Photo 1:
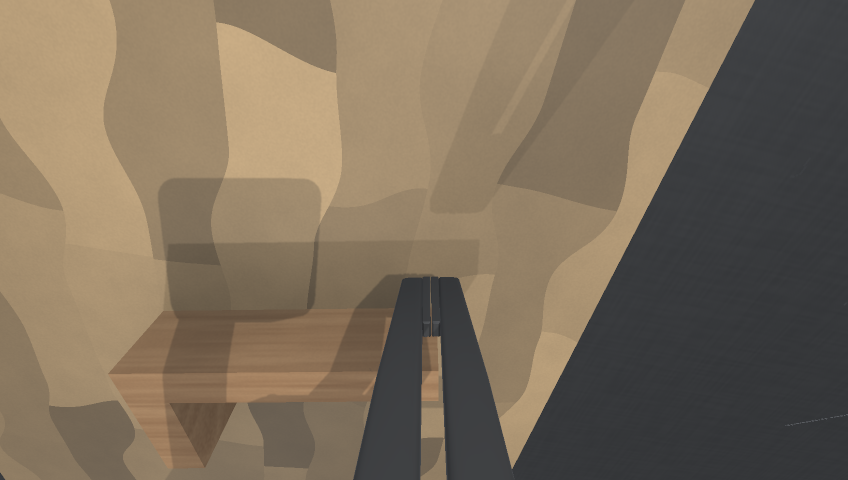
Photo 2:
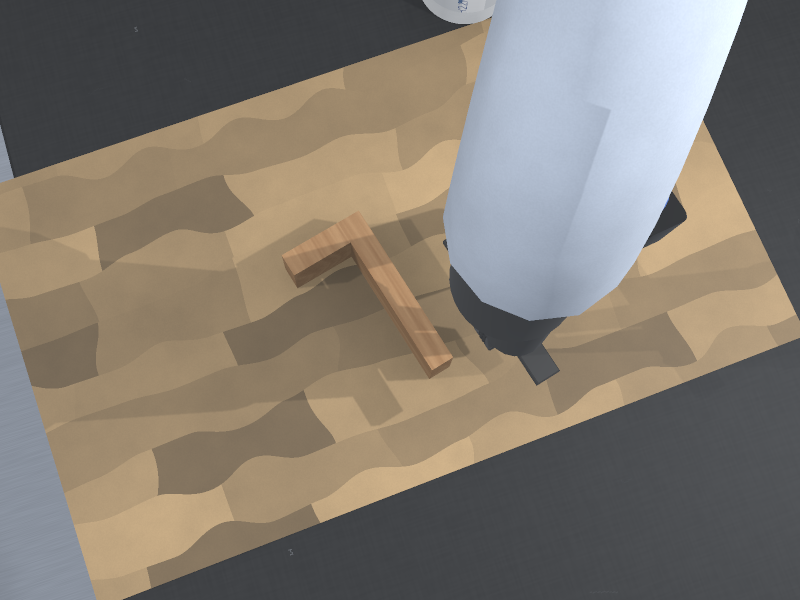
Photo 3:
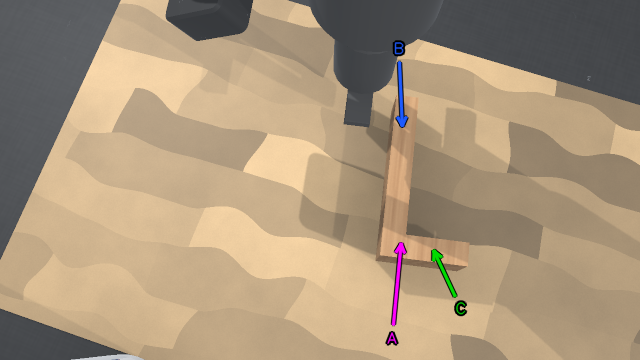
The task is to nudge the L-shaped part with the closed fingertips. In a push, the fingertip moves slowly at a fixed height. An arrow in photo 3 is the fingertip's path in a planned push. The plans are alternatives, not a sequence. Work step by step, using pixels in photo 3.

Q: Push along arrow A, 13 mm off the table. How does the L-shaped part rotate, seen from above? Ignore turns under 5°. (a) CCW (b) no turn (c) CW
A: Center of mass: (406, 199)
Path: (393, 324) to (401, 244)
The line of the push goes through the center of mass.
That leaves almost no lever to turn it.
Answer: b

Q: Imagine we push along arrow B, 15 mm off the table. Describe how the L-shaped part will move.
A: Center of mass: (406, 199)
Path: (399, 62) to (402, 125)
Looking along the push, its line passes 1 mm right of the center of mass.
That leaves almost no lever to turn it.
Answer: It slides along with almost no turn.
